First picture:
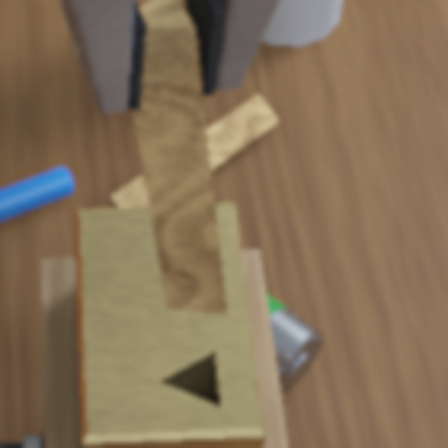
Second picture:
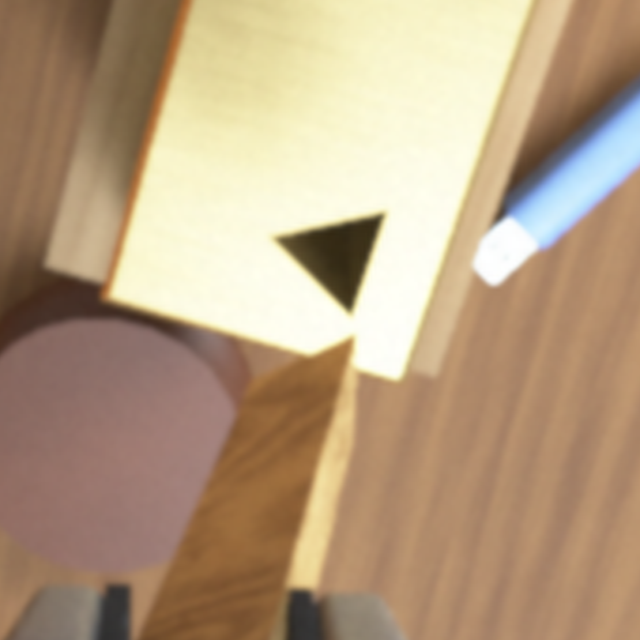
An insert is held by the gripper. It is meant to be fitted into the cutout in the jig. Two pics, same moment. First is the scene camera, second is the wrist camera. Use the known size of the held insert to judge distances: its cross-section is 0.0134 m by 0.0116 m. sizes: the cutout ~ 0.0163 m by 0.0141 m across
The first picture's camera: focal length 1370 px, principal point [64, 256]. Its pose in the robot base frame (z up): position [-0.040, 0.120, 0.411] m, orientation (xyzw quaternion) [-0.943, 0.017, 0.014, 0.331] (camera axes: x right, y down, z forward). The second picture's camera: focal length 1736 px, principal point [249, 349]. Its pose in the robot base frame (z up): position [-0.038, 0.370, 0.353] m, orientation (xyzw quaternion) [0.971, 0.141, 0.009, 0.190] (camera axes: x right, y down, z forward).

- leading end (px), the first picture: [200, 297]
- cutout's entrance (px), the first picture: [198, 379]
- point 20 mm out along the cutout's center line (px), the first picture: [202, 330]
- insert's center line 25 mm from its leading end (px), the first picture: [189, 220]
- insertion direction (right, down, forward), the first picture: [0.04, 0.62, 0.78]
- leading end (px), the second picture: [320, 385]
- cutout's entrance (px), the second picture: [336, 256]
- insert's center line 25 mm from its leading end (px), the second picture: [294, 466]
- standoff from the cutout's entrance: 37 mm
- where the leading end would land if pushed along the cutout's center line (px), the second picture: [319, 275]
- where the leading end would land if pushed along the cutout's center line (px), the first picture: [194, 391]
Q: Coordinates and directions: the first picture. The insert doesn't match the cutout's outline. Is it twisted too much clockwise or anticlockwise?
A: anticlockwise
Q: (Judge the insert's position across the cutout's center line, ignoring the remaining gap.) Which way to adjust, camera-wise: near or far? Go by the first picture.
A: Far.
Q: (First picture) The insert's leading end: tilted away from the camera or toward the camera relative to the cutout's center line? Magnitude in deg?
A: 1° toward
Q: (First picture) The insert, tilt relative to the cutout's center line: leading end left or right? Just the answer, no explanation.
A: right
